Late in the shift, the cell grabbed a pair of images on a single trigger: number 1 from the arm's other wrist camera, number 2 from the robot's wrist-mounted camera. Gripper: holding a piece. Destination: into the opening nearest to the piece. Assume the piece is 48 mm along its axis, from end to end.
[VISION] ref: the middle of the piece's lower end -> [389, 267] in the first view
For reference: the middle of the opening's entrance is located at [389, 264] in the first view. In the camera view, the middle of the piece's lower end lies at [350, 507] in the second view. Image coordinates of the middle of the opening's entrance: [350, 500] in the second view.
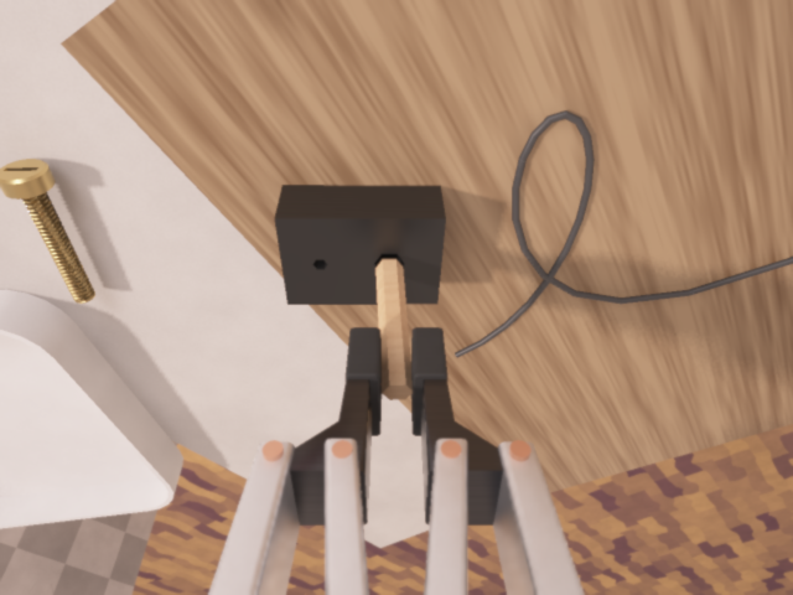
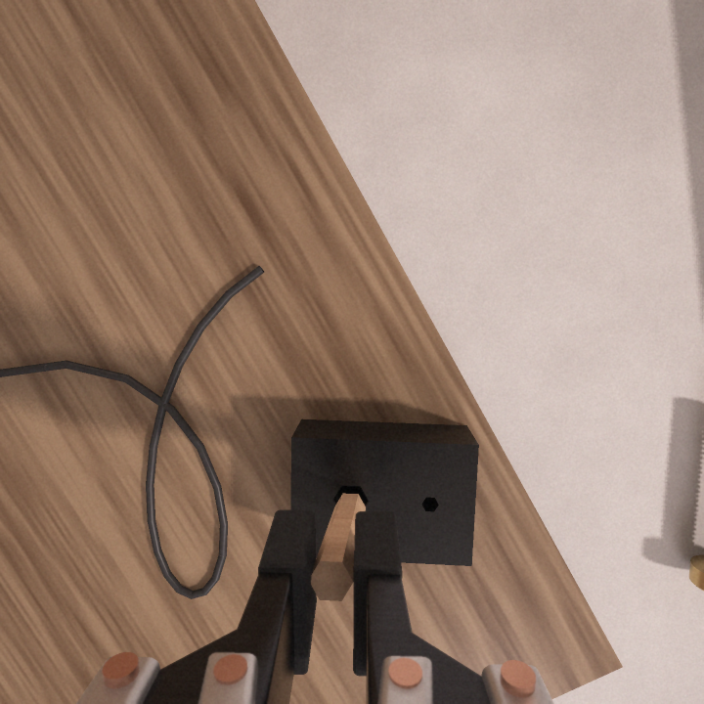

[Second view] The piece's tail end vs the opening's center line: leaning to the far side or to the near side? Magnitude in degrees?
near side, 7°

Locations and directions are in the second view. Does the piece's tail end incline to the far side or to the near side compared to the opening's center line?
near side

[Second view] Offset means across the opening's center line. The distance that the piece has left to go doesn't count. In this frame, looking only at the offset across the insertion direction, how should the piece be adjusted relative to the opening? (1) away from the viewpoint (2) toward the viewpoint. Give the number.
2

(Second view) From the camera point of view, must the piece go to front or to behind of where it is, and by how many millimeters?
To front, 0.7 mm

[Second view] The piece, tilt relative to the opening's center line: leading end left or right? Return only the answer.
right

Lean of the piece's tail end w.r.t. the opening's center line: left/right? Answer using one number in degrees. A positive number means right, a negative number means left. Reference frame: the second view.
-3

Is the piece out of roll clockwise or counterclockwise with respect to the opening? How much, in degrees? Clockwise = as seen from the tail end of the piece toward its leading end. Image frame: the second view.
counterclockwise, 1°
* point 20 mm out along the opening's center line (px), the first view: [390, 304]
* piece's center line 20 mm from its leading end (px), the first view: [392, 314]
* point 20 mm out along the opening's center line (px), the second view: [346, 533]
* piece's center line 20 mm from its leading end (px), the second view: [344, 531]
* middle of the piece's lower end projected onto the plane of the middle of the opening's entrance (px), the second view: [350, 503]
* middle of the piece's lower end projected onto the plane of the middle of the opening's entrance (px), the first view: [389, 262]

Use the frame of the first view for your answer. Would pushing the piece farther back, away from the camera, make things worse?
No

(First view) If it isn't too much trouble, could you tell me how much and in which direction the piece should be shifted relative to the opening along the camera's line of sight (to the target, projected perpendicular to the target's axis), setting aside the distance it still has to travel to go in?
0.7 mm away from the camera
